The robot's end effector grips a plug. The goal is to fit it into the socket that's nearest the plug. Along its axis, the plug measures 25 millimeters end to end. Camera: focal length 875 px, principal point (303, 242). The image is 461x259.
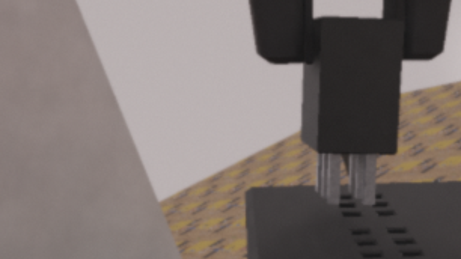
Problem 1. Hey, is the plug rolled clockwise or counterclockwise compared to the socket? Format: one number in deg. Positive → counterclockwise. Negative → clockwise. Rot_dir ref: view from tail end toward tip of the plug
3

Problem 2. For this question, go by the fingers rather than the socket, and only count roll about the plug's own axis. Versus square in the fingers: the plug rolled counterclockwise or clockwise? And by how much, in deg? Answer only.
0°

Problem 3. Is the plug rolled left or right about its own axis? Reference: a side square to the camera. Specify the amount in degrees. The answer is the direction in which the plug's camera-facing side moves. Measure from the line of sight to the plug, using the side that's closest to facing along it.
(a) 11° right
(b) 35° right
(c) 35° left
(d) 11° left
a

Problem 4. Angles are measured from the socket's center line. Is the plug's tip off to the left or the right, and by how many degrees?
The left, 2°

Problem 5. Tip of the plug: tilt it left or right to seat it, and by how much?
Right by 2°

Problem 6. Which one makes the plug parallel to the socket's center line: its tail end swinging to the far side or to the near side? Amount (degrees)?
Near side, 5°

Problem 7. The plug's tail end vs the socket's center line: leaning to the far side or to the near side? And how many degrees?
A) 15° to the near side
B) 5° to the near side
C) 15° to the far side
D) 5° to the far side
D

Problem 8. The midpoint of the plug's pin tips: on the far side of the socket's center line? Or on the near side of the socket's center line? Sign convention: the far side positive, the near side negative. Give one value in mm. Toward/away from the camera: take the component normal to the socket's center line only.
-5.4

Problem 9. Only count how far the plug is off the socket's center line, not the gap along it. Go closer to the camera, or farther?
Farther.
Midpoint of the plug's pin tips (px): (344, 197)
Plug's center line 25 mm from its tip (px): (351, 22)
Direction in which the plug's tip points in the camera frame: [-0.03, 0.98, 0.21]
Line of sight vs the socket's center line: 75°
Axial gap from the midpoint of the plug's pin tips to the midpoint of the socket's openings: 2.5 mm
